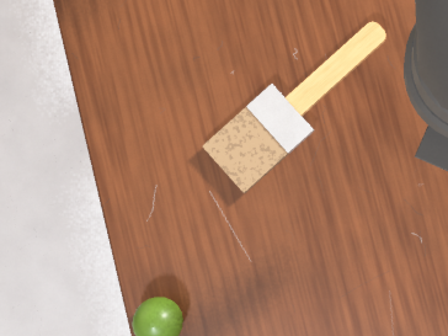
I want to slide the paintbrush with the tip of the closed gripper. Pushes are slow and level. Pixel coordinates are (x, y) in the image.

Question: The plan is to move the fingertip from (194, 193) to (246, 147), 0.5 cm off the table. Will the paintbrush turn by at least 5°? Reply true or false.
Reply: false
